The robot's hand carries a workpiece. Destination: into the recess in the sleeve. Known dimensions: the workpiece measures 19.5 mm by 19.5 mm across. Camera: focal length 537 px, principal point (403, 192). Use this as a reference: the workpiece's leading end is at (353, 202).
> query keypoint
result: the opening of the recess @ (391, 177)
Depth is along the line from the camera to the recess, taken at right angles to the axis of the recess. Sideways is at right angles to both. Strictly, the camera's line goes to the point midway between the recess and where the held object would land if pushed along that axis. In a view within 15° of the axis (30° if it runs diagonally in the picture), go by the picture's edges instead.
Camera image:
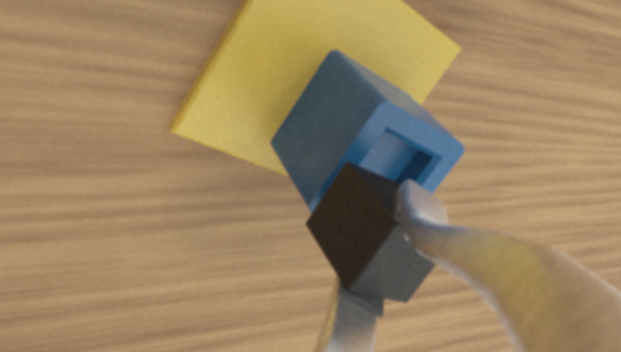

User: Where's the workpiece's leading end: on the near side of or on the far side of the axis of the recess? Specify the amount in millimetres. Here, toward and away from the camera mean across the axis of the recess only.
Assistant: 8.2 mm to the near side
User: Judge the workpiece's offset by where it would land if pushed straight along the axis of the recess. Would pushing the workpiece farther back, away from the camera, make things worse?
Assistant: No
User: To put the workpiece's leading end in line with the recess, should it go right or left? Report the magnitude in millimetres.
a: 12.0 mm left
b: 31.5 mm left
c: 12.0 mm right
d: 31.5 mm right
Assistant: c
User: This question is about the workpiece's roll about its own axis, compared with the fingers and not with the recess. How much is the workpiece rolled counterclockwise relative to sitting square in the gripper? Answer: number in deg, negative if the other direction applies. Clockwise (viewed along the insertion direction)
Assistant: 0
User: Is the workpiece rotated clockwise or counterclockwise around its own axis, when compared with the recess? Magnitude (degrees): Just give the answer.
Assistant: 1° counterclockwise
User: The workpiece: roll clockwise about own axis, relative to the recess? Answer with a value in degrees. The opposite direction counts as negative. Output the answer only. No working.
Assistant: -1
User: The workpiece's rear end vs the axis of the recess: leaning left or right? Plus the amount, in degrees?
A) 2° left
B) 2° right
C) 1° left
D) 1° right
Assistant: B
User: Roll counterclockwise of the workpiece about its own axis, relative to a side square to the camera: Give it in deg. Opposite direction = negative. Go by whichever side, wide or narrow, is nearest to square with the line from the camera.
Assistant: 25
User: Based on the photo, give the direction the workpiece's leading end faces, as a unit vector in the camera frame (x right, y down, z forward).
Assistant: [-0.48, -0.54, 0.69]
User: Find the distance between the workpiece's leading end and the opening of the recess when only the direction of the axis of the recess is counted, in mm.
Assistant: 6.9
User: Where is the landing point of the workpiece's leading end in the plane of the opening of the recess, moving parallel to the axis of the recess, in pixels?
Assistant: (343, 187)
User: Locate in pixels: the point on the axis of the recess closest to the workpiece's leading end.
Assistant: (402, 191)
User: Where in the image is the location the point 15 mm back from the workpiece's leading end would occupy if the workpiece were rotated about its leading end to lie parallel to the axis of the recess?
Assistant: (379, 238)
